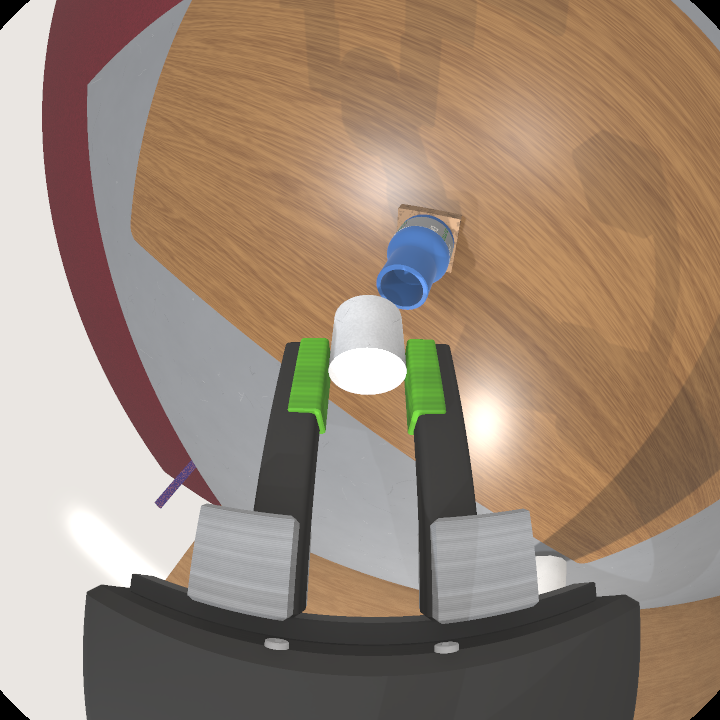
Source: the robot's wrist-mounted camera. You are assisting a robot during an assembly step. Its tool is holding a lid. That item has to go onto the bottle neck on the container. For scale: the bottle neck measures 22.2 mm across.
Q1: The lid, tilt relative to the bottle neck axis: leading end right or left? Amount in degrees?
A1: 20° left

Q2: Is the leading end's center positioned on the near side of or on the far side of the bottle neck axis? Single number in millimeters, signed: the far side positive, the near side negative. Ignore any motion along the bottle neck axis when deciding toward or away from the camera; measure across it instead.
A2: 8.0

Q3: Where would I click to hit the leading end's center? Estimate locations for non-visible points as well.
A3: (368, 320)

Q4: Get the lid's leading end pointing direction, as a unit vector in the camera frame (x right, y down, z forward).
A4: [0.03, -0.78, 0.63]

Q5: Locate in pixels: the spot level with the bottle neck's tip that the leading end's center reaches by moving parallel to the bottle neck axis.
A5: (382, 295)

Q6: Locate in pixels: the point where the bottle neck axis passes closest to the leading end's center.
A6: (388, 314)
